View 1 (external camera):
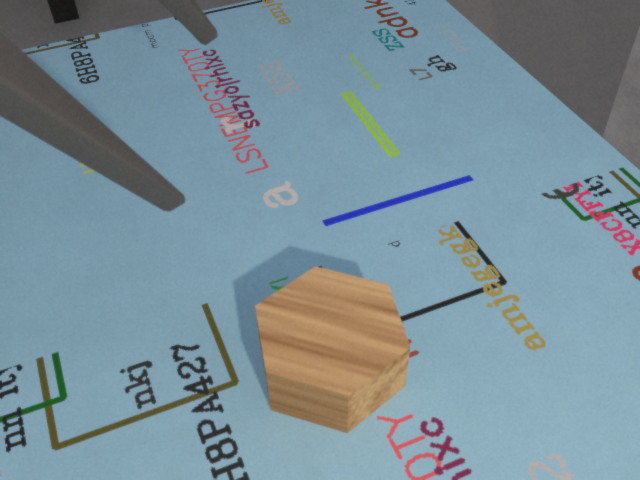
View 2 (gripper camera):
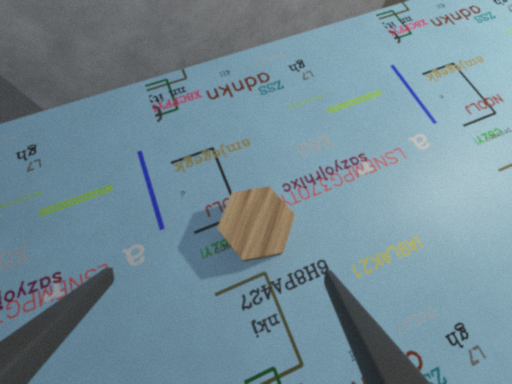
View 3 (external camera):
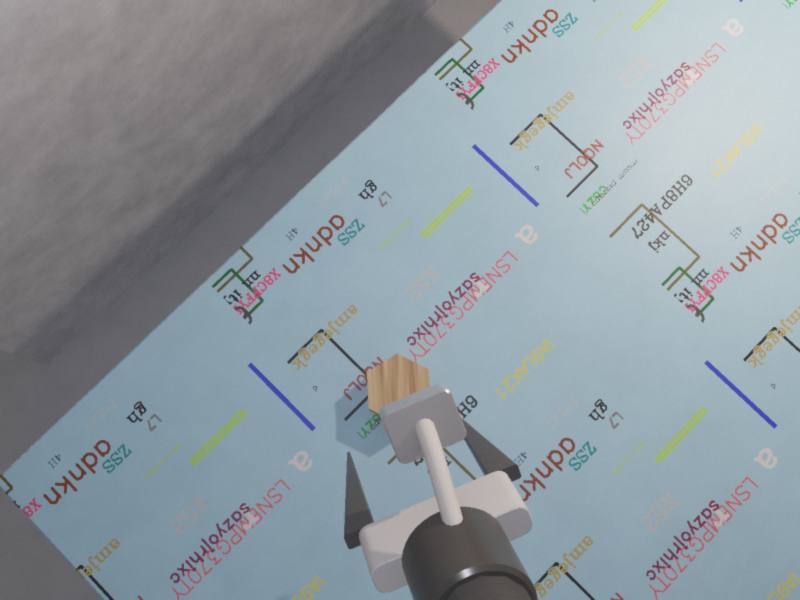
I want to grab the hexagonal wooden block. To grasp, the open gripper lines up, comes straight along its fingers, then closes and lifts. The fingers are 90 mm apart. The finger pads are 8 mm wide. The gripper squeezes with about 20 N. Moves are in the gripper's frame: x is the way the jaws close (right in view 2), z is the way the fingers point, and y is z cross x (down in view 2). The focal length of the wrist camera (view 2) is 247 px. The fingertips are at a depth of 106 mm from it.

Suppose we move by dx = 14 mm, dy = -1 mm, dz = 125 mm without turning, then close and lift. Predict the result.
It slips out of the fingers as they lift.

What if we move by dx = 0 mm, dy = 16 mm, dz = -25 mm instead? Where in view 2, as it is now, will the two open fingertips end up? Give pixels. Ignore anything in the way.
[81, 355] and [339, 357]
